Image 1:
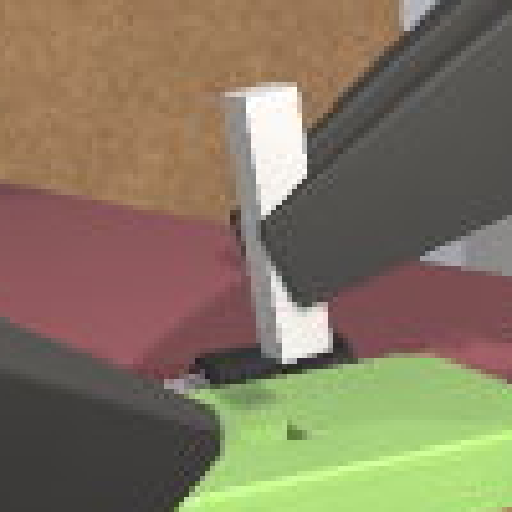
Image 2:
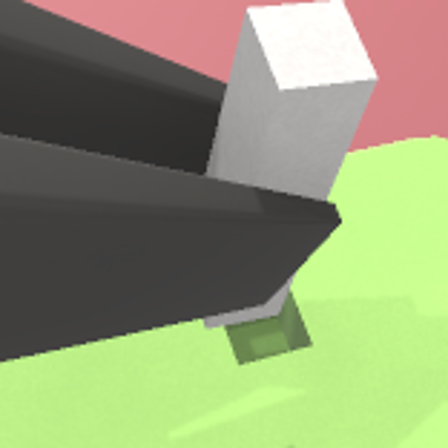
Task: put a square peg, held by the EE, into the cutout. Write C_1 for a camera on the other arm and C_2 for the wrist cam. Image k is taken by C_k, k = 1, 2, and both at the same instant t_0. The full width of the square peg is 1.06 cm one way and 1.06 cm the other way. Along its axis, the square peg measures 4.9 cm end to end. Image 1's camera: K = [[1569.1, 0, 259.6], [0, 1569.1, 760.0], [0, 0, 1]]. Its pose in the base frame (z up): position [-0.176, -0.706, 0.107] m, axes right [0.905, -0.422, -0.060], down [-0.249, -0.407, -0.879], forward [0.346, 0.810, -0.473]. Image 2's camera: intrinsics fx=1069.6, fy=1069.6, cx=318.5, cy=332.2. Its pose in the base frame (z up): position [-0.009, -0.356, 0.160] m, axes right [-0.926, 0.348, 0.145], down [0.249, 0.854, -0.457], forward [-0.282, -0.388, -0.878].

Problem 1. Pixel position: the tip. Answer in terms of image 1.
(296, 351)
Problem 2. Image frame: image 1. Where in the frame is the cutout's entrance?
(272, 434)
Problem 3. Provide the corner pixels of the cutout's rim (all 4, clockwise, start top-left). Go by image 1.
(232, 433), (286, 422), (312, 436), (257, 447)
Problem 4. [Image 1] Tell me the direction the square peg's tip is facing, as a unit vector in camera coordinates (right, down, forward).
[0.15, 0.86, 0.50]
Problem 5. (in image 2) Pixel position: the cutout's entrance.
(263, 321)
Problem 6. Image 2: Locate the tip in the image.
(231, 289)
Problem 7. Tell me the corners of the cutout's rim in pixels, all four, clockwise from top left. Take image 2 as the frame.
(213, 297), (286, 279), (313, 345), (238, 365)
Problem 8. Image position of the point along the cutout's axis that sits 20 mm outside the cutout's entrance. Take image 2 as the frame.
(277, 253)
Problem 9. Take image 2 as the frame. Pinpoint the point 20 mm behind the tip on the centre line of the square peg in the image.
(258, 206)
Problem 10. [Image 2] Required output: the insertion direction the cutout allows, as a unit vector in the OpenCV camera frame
[-0.14, 0.46, 0.88]
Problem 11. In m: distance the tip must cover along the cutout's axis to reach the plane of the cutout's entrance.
0.0154 m
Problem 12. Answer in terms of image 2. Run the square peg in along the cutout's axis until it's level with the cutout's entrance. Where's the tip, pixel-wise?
(223, 339)
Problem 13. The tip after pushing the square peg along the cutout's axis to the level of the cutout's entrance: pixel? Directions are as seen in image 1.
(299, 427)
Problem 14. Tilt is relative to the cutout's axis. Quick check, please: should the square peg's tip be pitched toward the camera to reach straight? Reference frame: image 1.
Yes
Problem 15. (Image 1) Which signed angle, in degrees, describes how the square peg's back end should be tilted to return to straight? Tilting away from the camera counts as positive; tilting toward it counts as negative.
+2°
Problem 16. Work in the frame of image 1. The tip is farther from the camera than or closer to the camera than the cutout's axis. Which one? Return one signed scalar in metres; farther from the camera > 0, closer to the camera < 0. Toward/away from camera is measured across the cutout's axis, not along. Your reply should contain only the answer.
0.0040
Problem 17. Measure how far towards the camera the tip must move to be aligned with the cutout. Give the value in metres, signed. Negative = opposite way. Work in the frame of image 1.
0.0040
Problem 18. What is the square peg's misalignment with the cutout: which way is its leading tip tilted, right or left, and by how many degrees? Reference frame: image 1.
Right, 5 degrees
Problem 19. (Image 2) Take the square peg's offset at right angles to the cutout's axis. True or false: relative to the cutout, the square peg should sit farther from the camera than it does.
True
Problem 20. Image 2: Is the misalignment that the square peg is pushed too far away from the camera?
No
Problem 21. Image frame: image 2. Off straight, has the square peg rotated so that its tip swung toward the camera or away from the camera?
Toward the camera
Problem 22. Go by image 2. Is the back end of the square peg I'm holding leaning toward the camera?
No.
